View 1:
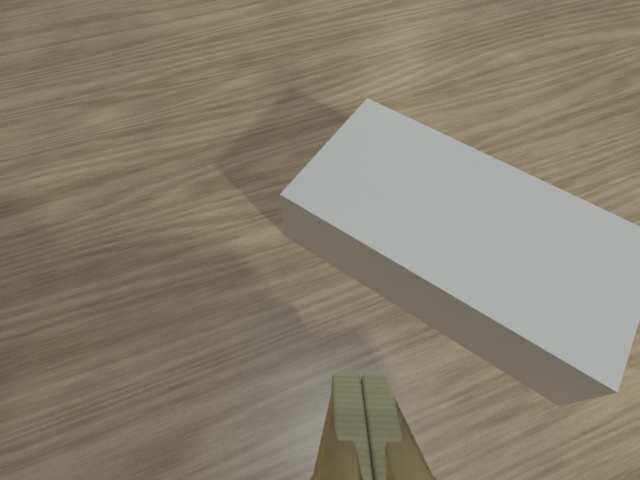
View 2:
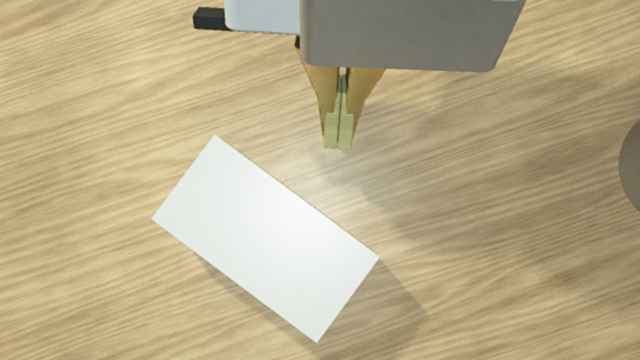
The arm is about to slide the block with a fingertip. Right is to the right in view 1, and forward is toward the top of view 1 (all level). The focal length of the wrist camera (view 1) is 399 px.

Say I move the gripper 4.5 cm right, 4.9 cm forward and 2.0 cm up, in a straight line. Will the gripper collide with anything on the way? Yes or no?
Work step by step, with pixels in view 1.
Path of the gripper's tip: [358, 405] to [534, 190]
Height above the table: 1.4 cm to 3.4 cm
After 3.1 cm, a finger hits the block at [465, 303].
Answer: Yes
